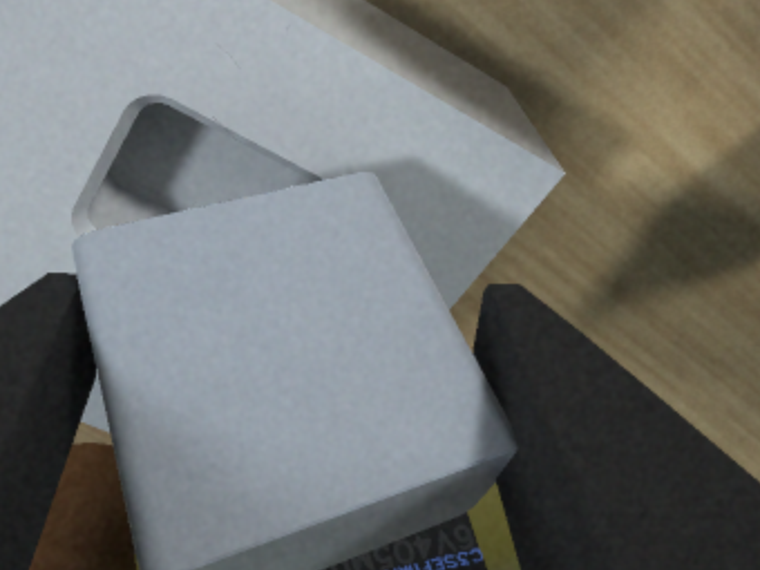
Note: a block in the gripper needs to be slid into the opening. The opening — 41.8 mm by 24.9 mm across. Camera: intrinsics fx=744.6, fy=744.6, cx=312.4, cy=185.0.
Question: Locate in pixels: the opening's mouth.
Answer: (234, 228)

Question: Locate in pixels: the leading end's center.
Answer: (231, 251)

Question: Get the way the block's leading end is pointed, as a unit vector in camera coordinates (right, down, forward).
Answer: [-0.35, -0.74, 0.57]

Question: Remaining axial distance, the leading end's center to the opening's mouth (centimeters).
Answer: 1.3 cm

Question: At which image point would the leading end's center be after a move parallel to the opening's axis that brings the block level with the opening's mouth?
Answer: (238, 204)

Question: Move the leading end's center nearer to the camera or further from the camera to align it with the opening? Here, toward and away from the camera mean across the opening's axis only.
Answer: further

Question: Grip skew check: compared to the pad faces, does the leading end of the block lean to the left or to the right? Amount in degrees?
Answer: 21 degrees left

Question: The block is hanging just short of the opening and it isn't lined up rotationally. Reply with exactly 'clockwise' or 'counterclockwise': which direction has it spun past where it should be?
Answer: counterclockwise

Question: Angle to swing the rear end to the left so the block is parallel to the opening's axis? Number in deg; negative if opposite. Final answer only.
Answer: +24

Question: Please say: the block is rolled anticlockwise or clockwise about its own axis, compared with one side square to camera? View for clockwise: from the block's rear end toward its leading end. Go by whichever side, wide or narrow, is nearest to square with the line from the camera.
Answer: clockwise

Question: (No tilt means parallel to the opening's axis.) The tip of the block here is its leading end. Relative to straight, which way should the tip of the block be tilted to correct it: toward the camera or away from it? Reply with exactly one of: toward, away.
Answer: away

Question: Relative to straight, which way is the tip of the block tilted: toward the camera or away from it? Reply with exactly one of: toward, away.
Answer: toward
